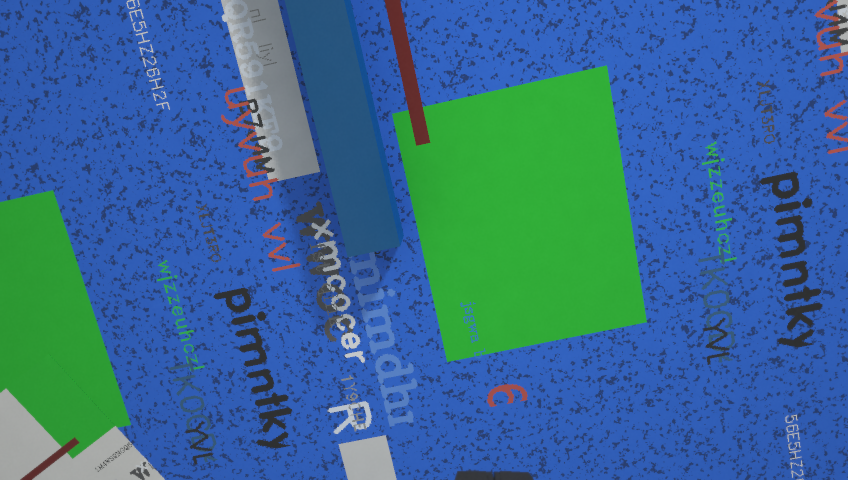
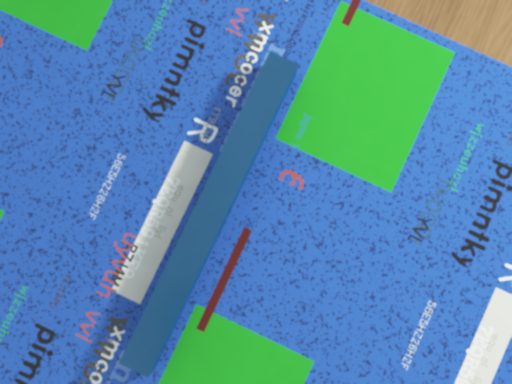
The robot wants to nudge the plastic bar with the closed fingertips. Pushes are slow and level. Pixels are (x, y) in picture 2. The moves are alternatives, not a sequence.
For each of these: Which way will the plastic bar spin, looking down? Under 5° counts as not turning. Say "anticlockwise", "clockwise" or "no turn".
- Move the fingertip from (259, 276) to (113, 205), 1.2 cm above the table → clockwise
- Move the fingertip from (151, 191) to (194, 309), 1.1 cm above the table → anticlockwise
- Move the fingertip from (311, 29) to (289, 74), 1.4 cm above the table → no turn
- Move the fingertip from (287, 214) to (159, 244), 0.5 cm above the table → clockwise
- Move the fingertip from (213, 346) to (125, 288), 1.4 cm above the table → clockwise
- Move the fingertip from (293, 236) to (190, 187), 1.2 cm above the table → anticlockwise
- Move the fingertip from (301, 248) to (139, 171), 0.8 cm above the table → anticlockwise
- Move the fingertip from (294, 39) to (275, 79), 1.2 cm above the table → no turn
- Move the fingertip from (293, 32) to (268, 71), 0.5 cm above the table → no turn
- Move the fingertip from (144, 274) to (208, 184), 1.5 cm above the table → no turn
